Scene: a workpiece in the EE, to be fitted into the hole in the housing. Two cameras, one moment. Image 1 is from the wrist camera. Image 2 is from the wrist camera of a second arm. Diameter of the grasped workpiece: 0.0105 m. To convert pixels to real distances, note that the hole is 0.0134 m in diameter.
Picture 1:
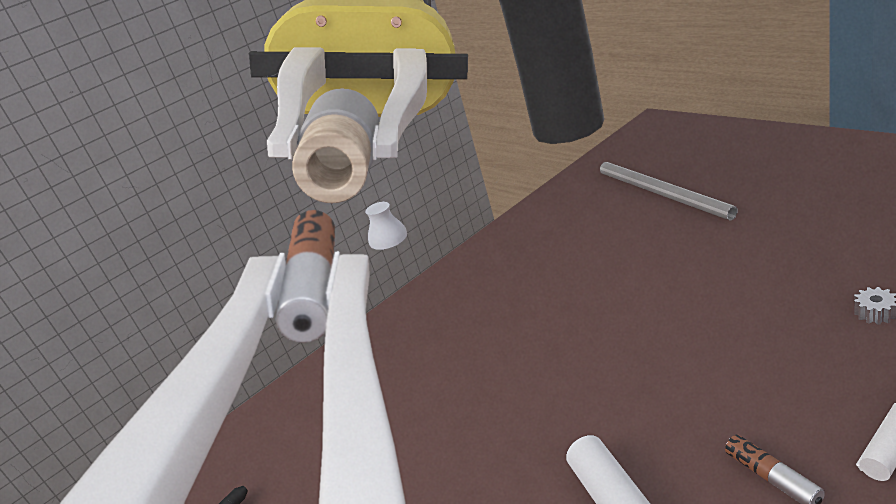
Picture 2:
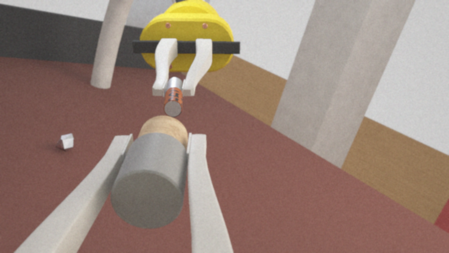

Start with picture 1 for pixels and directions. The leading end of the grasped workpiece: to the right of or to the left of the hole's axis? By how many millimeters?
1 mm right

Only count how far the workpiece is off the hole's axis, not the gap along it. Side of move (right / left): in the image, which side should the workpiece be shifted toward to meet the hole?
Left

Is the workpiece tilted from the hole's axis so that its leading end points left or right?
Left

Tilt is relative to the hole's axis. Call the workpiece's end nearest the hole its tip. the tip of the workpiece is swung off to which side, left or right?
left

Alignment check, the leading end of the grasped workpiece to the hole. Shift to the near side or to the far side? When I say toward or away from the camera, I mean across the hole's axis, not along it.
Near side

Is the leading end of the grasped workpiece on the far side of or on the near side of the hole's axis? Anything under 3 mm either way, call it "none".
none

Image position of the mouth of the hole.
(329, 169)

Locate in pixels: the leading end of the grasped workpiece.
(314, 228)

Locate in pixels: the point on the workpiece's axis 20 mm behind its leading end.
(309, 265)

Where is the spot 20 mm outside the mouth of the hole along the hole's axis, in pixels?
(322, 193)

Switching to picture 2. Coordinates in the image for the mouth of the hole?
(164, 137)

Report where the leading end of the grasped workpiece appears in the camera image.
(172, 108)

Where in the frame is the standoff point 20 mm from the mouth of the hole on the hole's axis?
(168, 119)

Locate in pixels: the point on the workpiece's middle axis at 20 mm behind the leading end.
(173, 96)

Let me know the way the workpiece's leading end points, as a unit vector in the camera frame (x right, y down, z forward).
[0.09, 0.42, -0.90]

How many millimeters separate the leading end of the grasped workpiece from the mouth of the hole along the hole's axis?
39 mm

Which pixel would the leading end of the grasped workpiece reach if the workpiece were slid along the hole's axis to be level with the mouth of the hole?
(164, 140)

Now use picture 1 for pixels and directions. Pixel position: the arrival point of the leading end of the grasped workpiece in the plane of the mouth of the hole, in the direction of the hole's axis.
(330, 175)

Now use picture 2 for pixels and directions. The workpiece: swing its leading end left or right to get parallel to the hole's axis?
Left
